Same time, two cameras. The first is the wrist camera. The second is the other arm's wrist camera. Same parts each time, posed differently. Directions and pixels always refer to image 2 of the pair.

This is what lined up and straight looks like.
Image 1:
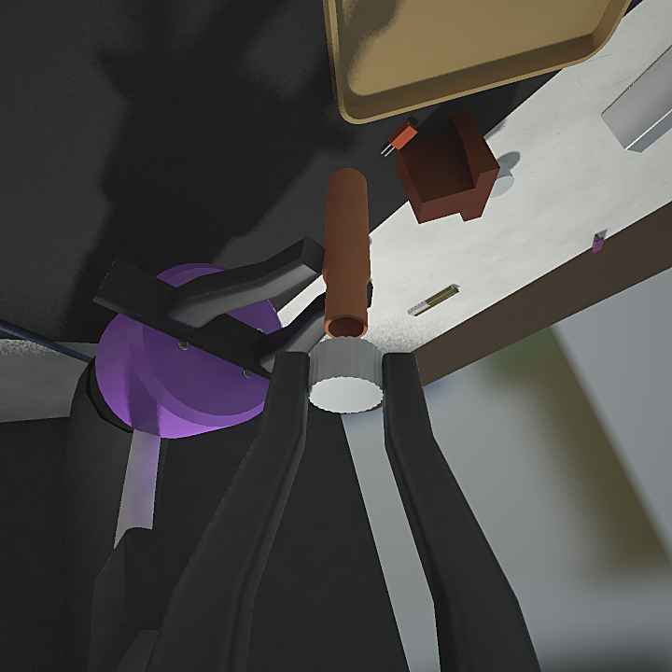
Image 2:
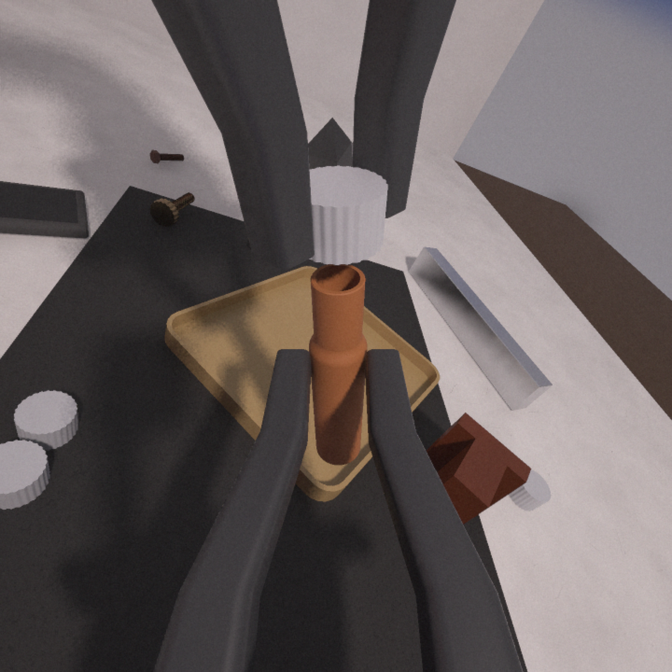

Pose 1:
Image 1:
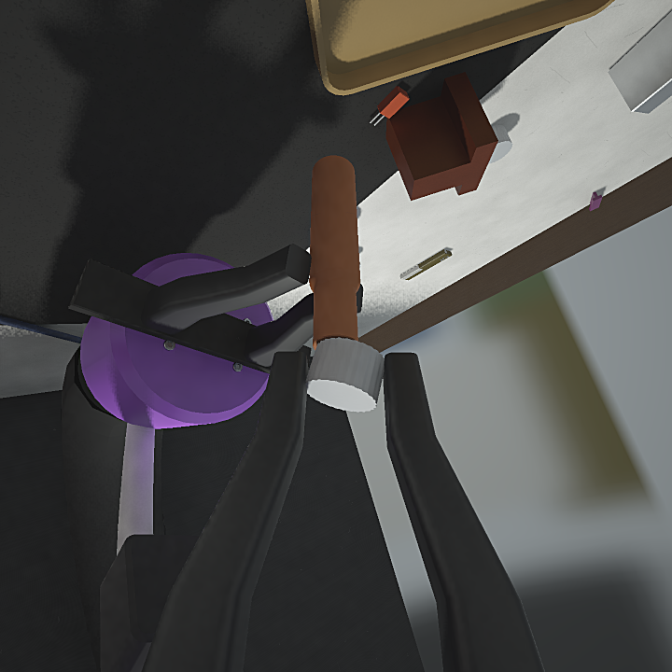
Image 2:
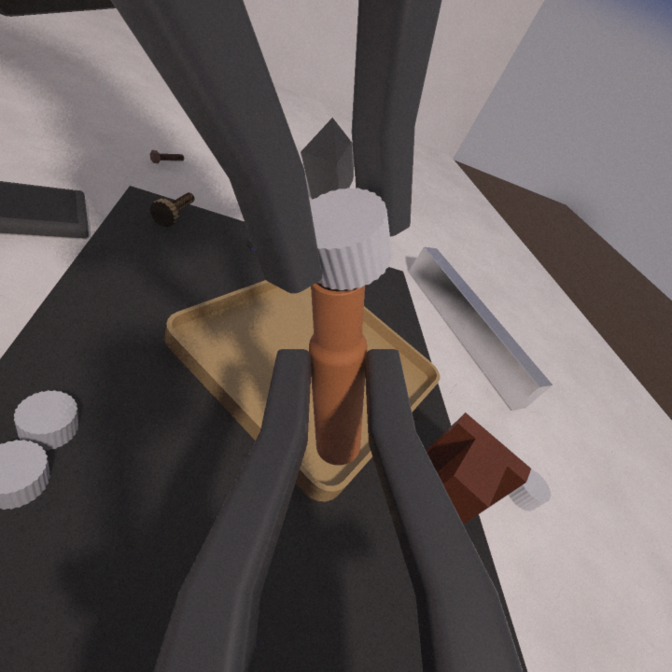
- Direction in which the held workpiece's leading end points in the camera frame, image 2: [0.20, 0.58, 0.79]
